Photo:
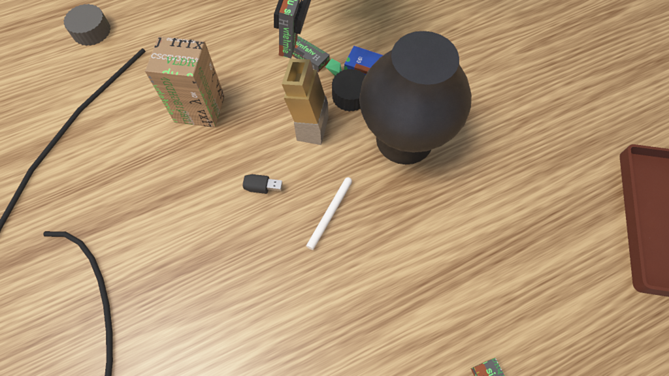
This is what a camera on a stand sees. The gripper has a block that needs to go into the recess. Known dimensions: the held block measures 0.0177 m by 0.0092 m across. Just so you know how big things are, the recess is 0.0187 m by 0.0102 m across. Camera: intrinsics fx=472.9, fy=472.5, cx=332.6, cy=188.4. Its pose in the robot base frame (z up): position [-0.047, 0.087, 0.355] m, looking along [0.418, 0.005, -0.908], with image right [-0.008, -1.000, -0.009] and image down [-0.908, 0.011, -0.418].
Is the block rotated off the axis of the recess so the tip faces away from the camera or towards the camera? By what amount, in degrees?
Away, 9 deg

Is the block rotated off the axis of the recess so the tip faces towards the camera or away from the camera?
Away

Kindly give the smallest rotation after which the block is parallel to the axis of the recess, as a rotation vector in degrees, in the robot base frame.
[-17, 4, 0]

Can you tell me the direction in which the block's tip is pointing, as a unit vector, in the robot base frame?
[0.03, 0.12, -0.99]

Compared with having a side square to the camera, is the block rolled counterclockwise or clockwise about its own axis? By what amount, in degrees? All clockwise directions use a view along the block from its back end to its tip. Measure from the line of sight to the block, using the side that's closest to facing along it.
Clockwise, 13 deg

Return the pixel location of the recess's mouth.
[295, 71]

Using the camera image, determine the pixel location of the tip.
[288, 47]

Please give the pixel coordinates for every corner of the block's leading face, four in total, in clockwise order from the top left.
[285, 36], [297, 39], [291, 58], [278, 55]

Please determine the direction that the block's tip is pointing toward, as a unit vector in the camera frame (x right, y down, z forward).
[-0.11, 0.39, 0.91]

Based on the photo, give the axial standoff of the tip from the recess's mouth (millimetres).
25 mm

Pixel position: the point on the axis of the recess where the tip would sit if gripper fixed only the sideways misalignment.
[287, 48]

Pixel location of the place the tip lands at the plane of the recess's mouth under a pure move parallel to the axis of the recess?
[296, 70]

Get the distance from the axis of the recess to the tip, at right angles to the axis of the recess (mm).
1 mm
